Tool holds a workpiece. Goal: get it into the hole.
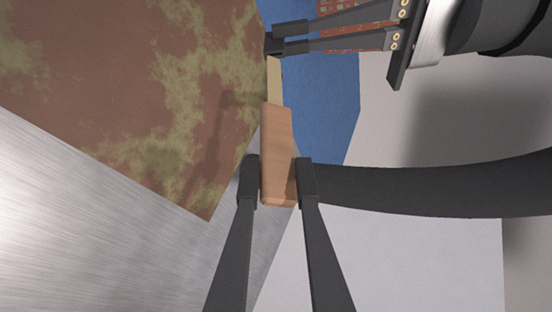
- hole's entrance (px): (274, 55)
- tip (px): (273, 57)
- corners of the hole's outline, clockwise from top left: (266, 54), (281, 52), (281, 55), (267, 57)
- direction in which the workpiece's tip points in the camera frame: [-0.03, -0.87, 0.48]
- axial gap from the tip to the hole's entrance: 10 mm
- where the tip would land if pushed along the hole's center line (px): (273, 51)
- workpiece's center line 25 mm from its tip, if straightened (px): (272, 75)
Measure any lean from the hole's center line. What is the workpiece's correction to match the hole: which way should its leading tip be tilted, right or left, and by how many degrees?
Right, 3.3 degrees
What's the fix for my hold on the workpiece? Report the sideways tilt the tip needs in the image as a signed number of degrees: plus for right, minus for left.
3.3°
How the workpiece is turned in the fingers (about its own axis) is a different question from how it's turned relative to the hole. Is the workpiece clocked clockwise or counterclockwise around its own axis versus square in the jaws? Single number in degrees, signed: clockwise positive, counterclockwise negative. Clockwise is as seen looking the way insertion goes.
24.0
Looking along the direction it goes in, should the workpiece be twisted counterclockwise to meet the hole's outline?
Yes.
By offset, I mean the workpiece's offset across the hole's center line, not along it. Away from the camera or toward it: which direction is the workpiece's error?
Toward the camera.
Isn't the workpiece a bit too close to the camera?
Yes
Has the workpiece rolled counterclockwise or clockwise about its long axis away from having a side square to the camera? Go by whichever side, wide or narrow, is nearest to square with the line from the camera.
clockwise
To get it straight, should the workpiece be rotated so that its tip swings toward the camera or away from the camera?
Away from the camera
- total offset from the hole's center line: 3 mm
